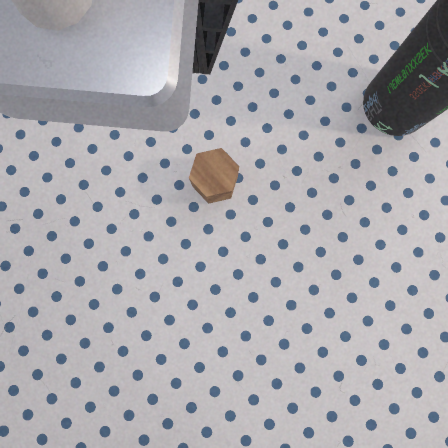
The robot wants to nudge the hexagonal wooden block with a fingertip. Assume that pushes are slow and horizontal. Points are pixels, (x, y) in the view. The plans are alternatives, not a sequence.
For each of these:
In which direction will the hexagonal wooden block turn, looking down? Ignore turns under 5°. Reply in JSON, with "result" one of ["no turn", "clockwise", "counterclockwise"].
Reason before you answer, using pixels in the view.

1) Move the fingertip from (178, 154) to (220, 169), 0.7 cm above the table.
Center of mass: (214, 177)
Looking along the push, its line passes 0.9 cm left of the center of mass.
Pushing on the left turns it clockwise.
Answer: {"result": "clockwise"}

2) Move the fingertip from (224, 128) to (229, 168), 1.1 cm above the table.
Center of mass: (214, 177)
Looking along the push, its line passes 1.2 cm left of the center of mass.
Pushing on the left turns it clockwise.
Answer: {"result": "clockwise"}
